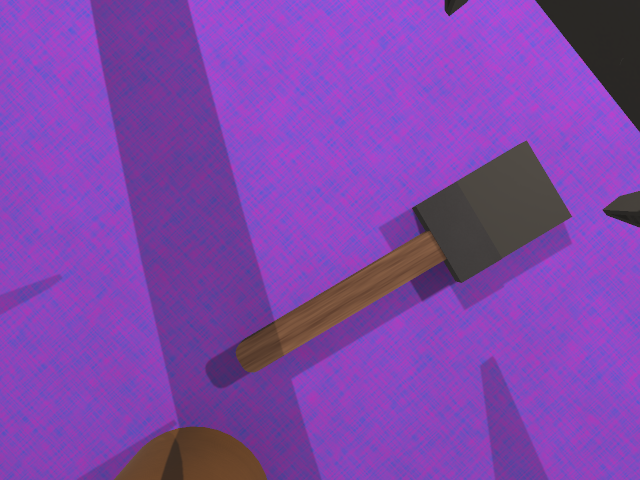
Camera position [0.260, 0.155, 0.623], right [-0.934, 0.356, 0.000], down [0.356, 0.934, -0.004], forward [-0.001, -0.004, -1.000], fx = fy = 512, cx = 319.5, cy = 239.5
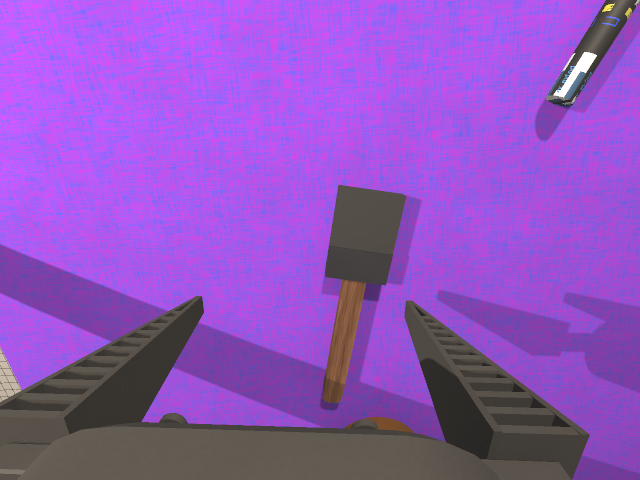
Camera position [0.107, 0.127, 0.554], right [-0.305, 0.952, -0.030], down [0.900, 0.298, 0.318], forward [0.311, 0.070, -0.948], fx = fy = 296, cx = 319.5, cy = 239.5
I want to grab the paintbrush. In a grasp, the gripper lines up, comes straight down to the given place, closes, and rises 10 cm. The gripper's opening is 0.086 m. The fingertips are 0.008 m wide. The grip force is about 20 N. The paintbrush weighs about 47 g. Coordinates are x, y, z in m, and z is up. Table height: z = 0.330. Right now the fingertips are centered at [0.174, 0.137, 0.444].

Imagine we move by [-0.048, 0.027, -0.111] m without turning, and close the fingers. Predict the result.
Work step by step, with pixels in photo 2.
Open fingertips: [311, 181] and [429, 183]
Their height above the table: 0.004 m
Way in: clear.
The fingers overlap it by 0.008 m from their tips.
They only catch its edge, so the first finger pushes it aside.
Answer: A finger catches its edge, and pushes it aside.
